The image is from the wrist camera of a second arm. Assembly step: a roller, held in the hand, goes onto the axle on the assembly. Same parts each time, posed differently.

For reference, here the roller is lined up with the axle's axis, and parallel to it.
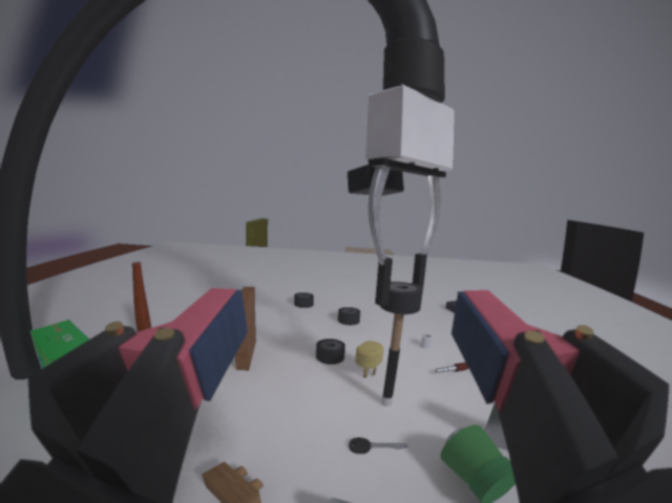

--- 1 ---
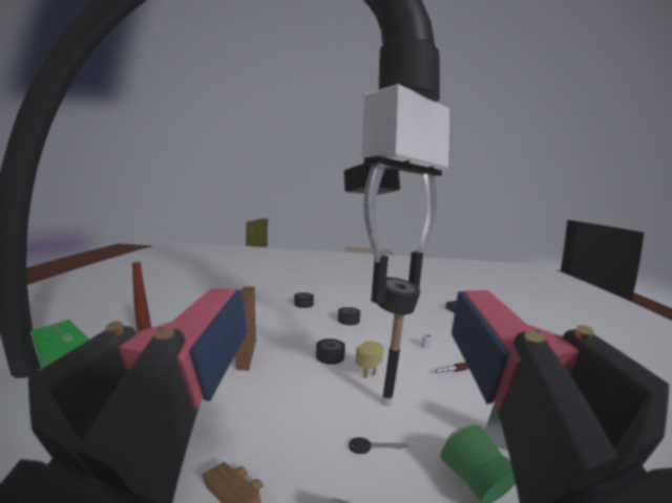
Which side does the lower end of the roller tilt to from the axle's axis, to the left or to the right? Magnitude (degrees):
Left, 10°

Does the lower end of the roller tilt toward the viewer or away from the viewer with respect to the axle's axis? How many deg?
Away, 7°

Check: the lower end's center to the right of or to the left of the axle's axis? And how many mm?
Left, 5.2 mm
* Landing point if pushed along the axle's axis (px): (393, 312)

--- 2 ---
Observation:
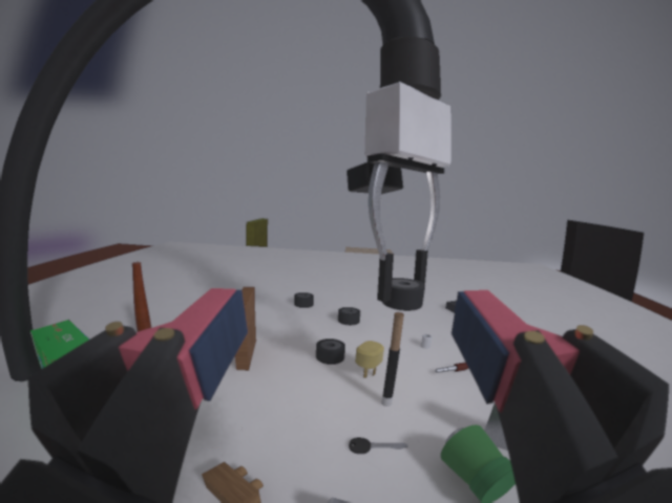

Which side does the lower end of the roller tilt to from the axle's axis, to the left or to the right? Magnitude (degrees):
Left, 1°

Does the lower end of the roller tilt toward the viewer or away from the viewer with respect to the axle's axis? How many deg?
Away, 1°

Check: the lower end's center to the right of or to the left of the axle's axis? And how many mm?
Right, 1.5 mm
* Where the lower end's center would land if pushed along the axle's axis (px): (400, 313)

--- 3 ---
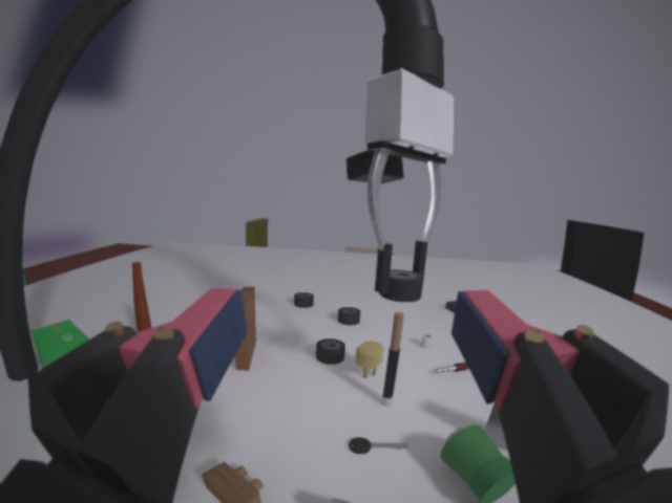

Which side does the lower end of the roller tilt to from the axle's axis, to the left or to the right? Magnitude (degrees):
0°

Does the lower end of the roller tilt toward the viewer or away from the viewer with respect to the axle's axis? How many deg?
0°

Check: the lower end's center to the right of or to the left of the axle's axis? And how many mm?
Left, 0.9 mm
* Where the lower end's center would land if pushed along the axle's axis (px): (398, 315)
